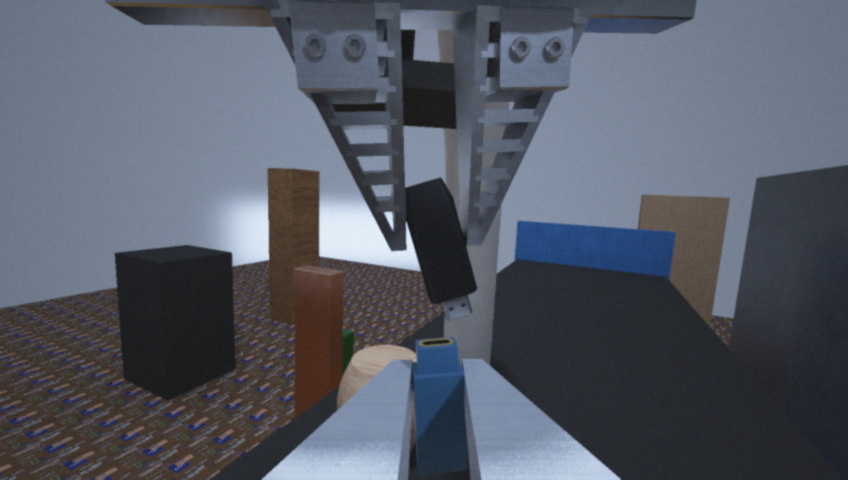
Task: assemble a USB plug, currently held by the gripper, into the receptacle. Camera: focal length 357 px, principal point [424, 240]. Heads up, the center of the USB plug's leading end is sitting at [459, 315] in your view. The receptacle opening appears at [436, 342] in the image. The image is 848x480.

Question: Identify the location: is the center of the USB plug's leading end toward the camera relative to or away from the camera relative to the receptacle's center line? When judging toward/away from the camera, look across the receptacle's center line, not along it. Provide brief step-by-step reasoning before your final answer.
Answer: Tip at [459, 315], receptacle at [436, 342]
Gap along the axis ≈ 9.2 mm
Pushed straight in, it lands at [460, 345]
Its miss has a component of 3.2 px toward the camera
Scale that way ≈ 1.46 px/mm
Offset = 3.2 / 1.46 = 2.2 mm
So: toward
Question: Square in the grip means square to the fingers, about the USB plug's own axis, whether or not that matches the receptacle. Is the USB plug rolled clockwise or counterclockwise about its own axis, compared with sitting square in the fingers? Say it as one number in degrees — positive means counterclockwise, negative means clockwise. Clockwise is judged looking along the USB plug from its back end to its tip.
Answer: -3
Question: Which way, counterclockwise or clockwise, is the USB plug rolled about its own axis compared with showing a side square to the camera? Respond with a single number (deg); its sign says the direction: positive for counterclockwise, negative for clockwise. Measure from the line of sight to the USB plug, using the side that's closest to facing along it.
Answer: 5
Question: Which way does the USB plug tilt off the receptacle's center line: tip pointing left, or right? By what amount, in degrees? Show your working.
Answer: Tip at [459, 315]
30 mm back along its center line: [431, 219]
If it were straight, that would be at [456, 214]
The difference has a component of 24.5 px left
At about 3.56 px/mm, that's 24.5 / 3.56 = 6.9 mm
Its back end leans asin(6.9 / 30) = 13° that way, so its tip points right
So: 13° right
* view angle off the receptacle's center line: 65°
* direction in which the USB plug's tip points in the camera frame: [0.27, 0.94, 0.18]
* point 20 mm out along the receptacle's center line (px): [433, 279]
